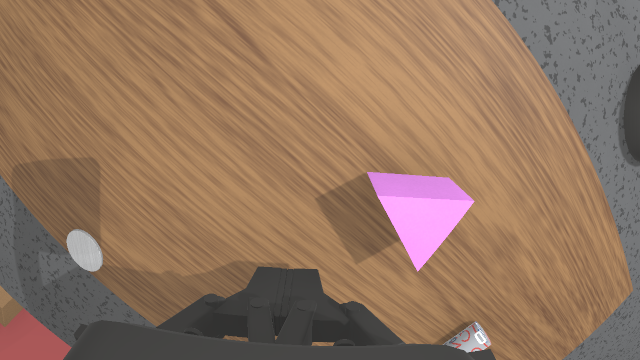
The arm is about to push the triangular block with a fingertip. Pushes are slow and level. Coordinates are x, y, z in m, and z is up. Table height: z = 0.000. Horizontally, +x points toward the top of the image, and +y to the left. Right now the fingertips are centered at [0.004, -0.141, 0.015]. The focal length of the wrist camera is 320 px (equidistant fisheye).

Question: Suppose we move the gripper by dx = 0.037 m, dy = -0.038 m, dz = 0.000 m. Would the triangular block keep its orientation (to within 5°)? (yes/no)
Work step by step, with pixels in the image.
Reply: The push goes from [287, 278] to [396, 188].
In the image, it goes mostly right.
The center of mass is at [415, 209]. Projected to the push's height, it's at [417, 213].
The push's line passes above the center of mass.
Pushing right, above the center of mass, turns it clockwise.
Answer: no
